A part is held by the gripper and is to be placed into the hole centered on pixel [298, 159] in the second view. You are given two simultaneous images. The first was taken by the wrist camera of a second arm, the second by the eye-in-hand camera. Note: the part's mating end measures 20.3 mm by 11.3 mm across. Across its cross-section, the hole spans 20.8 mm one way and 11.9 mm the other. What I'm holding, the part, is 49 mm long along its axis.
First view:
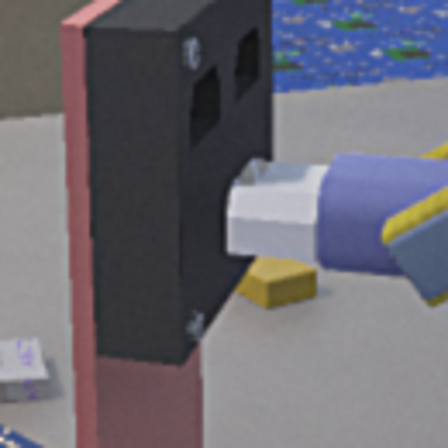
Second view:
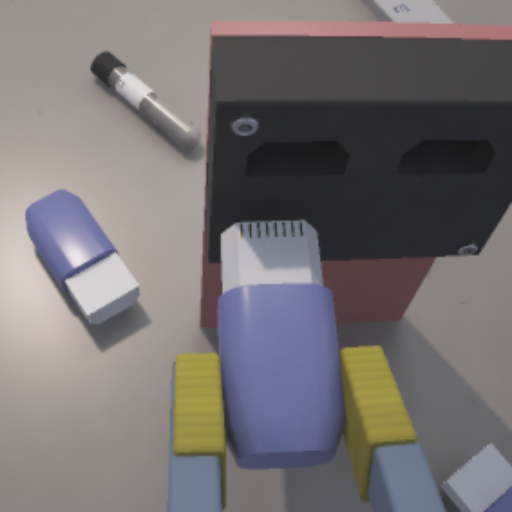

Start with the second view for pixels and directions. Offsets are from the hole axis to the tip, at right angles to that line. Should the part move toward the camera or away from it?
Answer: toward
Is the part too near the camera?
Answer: No
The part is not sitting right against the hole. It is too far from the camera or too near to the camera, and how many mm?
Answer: Too far from the camera, by 15 mm.
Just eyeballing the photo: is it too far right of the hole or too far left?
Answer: It's too far left.
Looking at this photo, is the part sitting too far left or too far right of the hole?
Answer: It's sitting too far left.
